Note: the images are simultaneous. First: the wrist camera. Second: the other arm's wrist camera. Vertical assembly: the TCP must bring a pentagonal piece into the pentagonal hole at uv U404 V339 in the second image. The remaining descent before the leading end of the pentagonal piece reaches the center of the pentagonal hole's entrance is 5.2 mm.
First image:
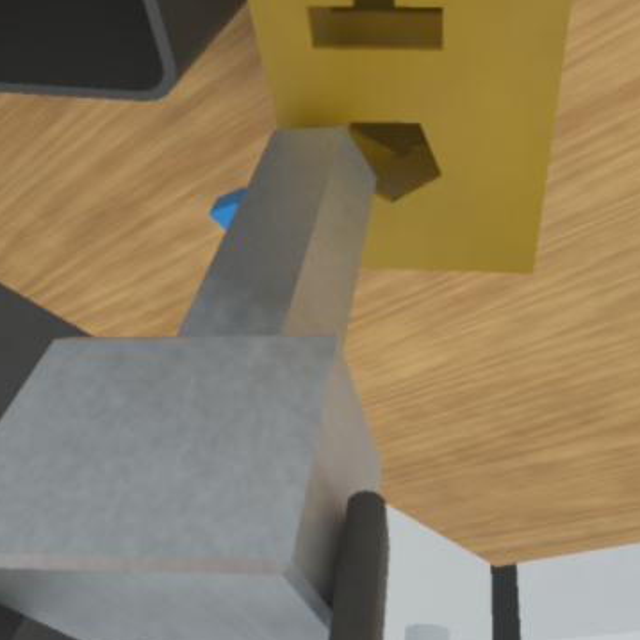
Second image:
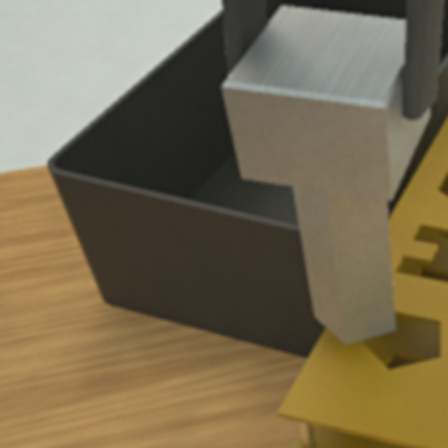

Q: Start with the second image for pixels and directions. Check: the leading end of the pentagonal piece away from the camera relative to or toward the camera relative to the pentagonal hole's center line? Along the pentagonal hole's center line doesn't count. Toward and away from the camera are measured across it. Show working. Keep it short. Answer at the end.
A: The second image: tip at x=359, y=314, pentagonal hole at x=404, y=339
The first image: tip at x=319, y=166, pentagonal hole at x=387, y=160
Let g be the gap along the axis, d the offset away from the second image's camera, and s the offset to the right in the second image
s ≈ -14.4 mm
In the second image it looks 9.1 mm out along the axis: 0.73 g + 0.68 d + 0.02 s = 9.1
In the first image it looks 4.7 mm out along the axis: 0.63 g - 0.63 d - 0.46 s = 4.7
Solving: g = 5.2 mm, d = 8.2 mm
So: Away
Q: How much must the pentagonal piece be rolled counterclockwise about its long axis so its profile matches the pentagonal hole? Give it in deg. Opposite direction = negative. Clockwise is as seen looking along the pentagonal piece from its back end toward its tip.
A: -4
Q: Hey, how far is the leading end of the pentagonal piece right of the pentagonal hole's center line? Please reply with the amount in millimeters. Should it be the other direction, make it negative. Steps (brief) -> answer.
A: Tip at x=359, y=314, pentagonal hole at x=404, y=339
Gap along the axis ≈ 5.2 mm
Pushed straight in, it lands at x=360, y=325
Its miss has a component of 42.9 px left
Scale that way ≈ 2.98 px/mm
Offset = 42.9 / 2.98 = 14.4 mm
So: -14.4
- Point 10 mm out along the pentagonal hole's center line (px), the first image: x=382, y=185
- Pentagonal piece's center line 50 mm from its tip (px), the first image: x=261, y=343
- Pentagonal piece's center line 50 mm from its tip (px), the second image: x=344, y=183
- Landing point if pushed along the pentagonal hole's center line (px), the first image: x=324, y=154
